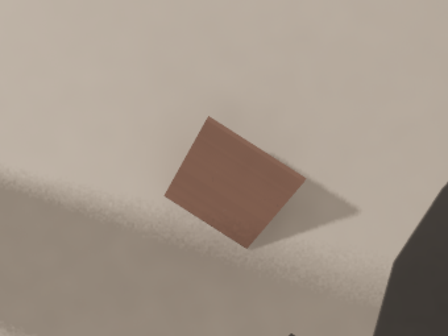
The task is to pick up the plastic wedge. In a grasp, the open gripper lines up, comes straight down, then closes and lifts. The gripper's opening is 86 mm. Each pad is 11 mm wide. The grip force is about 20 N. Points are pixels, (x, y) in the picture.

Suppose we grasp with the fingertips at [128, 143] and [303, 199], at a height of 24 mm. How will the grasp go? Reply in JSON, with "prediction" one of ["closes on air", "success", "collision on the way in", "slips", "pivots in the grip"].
{"prediction": "success"}
